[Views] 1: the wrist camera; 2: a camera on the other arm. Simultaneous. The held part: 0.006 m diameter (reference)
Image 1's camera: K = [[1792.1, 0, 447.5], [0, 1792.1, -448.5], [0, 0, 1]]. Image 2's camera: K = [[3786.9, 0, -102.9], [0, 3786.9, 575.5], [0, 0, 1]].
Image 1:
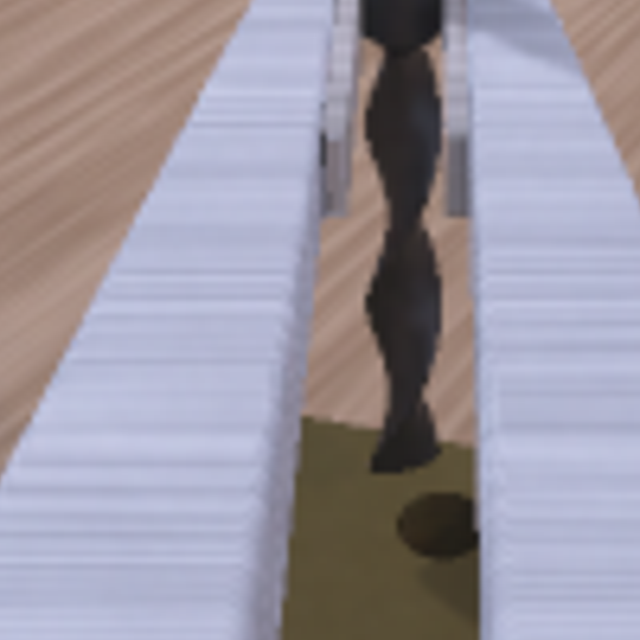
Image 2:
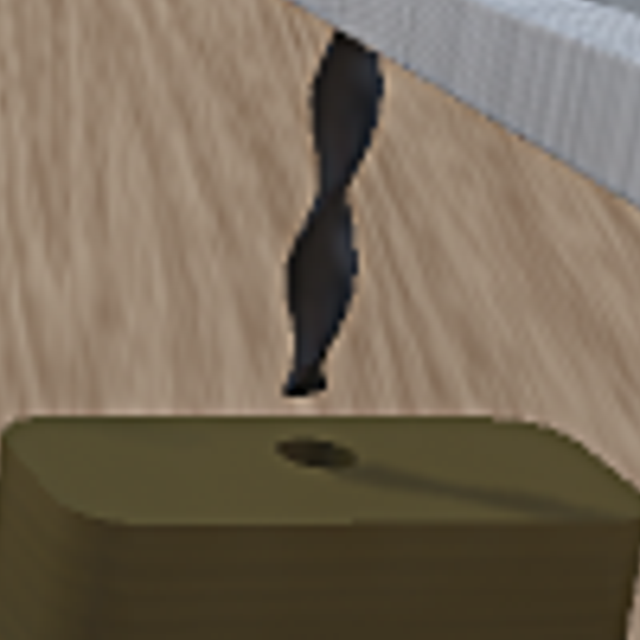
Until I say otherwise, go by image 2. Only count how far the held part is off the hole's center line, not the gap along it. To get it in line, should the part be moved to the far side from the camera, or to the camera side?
To the far side from the camera, 2.3 mm.
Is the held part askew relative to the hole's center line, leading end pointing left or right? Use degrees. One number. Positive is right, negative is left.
0.8
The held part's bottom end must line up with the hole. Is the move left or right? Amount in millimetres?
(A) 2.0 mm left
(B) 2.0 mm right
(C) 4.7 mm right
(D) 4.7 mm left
B
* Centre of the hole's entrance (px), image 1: (442, 524)
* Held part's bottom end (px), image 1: (404, 459)
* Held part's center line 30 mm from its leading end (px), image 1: (403, 105)
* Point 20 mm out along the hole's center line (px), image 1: (443, 300)
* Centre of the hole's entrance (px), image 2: (317, 454)
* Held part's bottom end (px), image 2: (304, 388)
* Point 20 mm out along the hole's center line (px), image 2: (353, 230)
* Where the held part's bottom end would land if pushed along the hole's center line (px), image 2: (293, 459)
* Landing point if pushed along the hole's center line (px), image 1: (404, 529)
